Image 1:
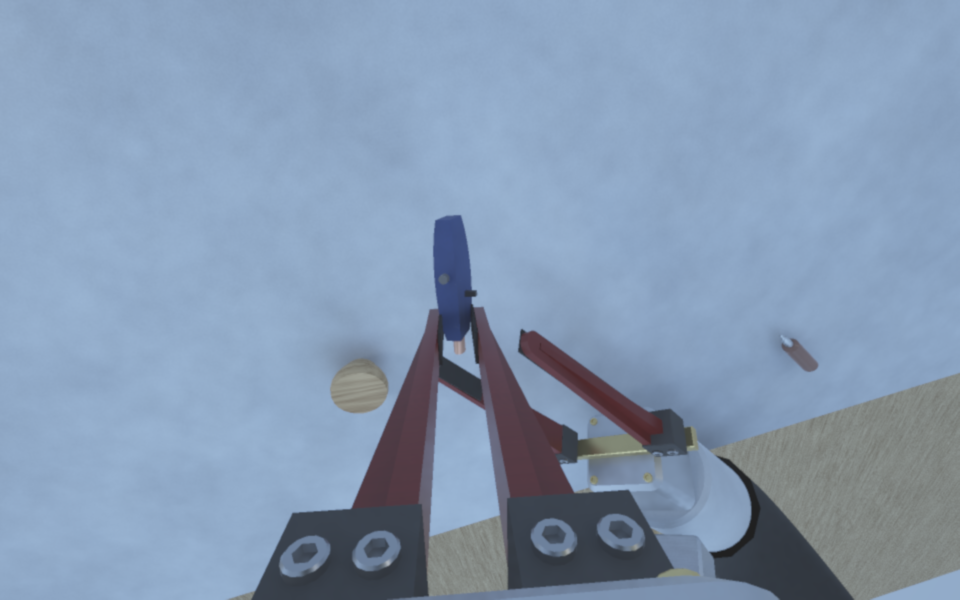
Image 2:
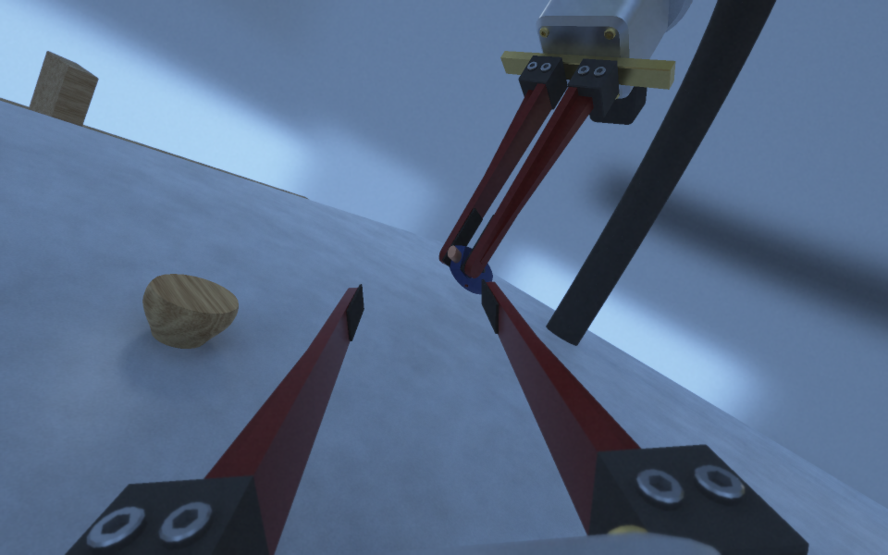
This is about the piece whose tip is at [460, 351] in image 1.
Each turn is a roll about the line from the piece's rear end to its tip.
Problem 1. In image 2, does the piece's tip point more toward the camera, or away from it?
Toward

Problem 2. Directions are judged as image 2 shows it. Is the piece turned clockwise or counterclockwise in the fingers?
Counterclockwise

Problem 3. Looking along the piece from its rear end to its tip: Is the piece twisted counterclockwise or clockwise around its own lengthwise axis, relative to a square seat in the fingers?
Clockwise
